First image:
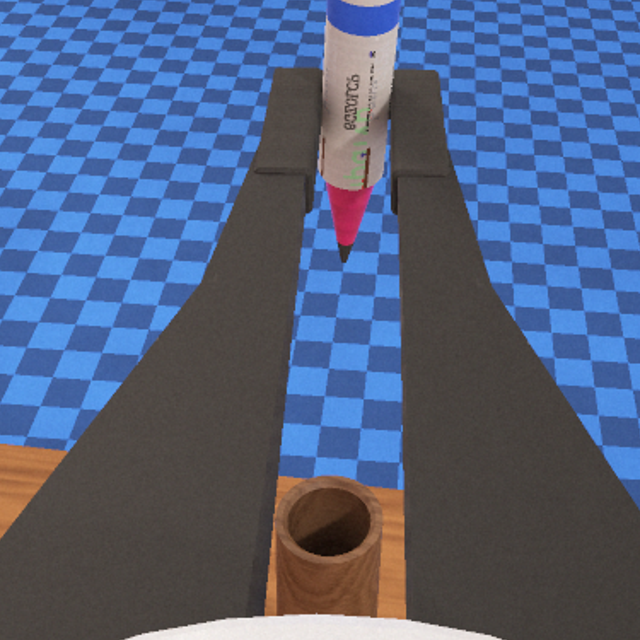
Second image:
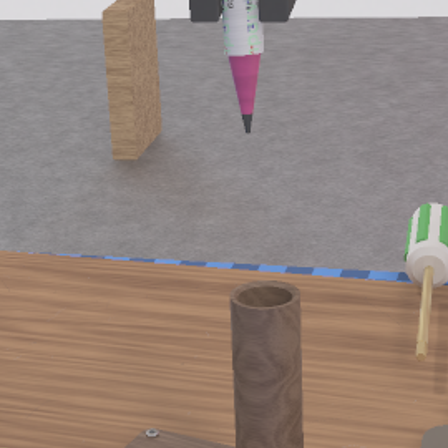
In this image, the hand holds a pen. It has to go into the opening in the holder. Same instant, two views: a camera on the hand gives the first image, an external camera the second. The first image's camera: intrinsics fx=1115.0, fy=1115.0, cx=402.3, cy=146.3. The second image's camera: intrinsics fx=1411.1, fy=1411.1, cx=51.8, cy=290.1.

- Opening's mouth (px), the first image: (329, 517)
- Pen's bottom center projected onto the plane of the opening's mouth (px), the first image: (338, 469)
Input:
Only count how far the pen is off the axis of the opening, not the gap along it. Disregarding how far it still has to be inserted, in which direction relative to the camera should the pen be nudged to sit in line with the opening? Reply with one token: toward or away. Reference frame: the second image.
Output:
away
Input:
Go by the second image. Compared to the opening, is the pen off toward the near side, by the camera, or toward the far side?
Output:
Toward the near side, 11 mm.
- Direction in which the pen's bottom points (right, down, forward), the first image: [-0.09, 0.76, 0.65]
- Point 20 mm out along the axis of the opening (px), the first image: (330, 445)
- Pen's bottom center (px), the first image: (343, 260)
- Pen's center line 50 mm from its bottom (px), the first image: (362, 23)
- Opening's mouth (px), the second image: (264, 294)
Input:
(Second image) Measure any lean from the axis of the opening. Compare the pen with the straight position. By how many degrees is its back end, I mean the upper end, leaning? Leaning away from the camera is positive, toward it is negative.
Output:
+8°
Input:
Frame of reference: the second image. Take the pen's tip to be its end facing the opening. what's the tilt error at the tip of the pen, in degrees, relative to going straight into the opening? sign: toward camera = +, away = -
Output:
+8°
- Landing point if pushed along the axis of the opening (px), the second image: (254, 311)
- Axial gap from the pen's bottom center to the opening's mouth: 53 mm
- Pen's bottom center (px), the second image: (248, 133)
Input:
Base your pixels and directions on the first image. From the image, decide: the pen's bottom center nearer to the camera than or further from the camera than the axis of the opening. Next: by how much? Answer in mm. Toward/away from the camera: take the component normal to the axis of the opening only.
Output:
Further, 12 mm
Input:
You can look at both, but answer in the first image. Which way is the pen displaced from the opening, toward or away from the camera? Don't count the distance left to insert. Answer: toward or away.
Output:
away
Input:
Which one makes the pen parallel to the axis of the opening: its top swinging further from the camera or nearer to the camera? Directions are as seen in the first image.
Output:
Further
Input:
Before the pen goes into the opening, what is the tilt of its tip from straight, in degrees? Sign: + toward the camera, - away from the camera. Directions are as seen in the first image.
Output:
-8°
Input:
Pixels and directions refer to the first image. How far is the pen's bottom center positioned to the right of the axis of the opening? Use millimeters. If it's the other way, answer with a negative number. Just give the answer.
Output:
+2
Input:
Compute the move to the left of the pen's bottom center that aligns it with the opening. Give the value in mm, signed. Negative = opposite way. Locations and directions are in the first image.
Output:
+2
